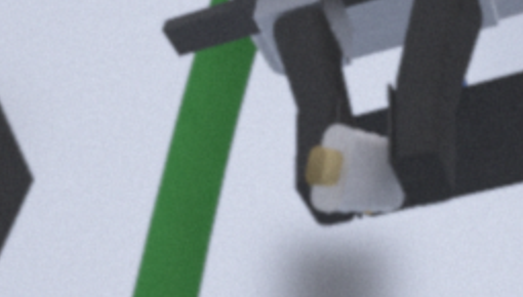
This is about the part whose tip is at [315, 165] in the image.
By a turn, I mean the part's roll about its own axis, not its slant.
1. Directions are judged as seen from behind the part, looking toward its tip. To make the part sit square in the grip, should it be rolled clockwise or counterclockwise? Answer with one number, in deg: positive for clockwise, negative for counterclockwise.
+25

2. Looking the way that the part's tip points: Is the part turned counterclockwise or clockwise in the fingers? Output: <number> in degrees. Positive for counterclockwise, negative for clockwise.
+25
